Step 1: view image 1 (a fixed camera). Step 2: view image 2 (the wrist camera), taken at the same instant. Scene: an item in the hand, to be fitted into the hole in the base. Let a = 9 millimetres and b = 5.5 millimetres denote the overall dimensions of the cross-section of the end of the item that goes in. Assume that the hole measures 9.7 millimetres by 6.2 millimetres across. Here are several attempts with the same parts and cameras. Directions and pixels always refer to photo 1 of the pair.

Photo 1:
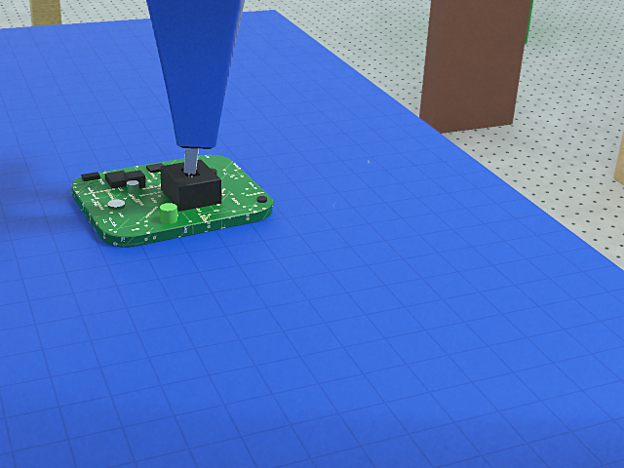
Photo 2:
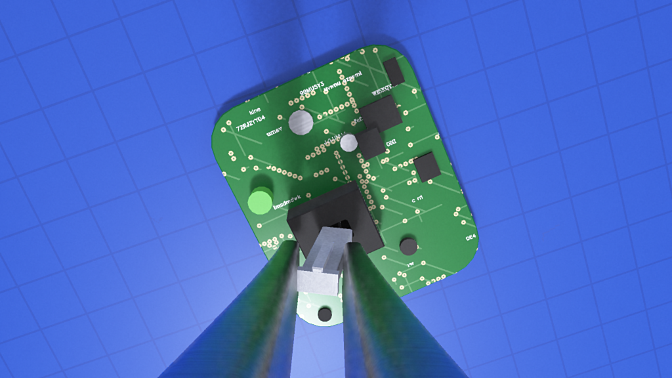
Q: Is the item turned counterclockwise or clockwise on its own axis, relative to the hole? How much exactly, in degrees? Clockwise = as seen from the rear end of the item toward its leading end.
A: clockwise, 26°
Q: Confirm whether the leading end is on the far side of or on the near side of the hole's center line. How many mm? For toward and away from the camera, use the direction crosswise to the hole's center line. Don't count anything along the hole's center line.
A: 0 mm
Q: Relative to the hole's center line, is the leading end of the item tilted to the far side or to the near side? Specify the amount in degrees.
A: far side, 13°
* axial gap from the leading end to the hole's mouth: 2 mm

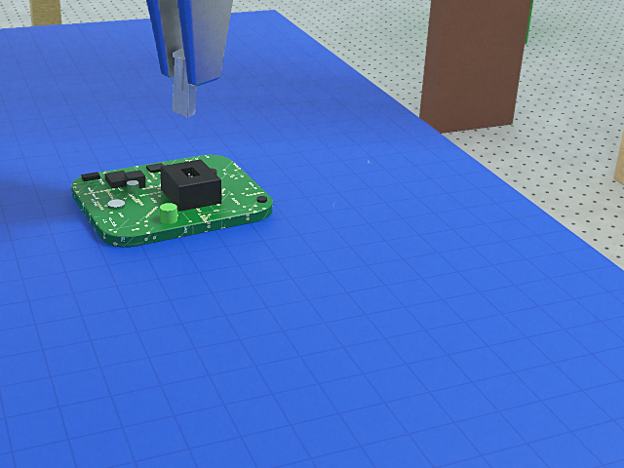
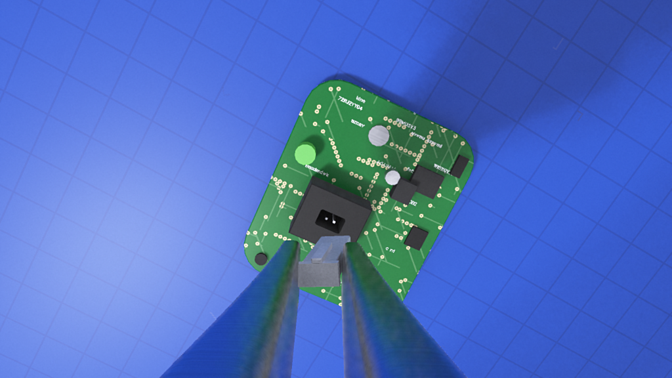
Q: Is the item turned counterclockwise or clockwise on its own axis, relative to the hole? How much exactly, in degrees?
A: counterclockwise, 30°
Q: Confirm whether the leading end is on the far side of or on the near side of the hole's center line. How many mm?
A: 0 mm
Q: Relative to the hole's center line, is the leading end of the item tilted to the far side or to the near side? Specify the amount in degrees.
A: far side, 10°
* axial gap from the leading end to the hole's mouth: 29 mm
